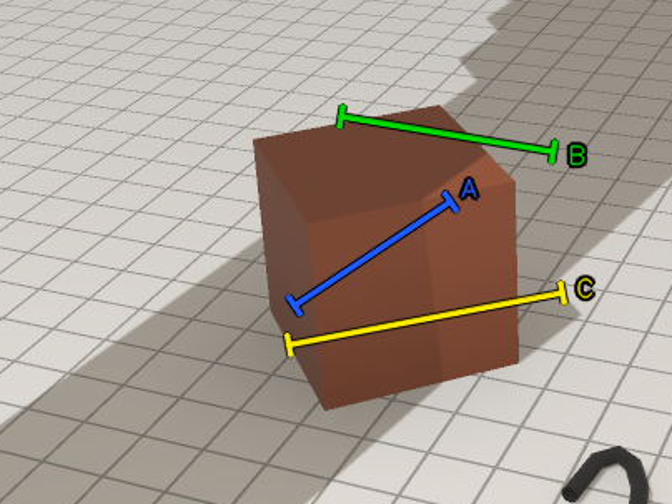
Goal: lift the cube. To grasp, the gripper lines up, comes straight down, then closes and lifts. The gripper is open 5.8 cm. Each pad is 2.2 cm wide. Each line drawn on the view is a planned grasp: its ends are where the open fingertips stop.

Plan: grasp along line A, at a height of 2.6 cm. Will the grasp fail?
Yes
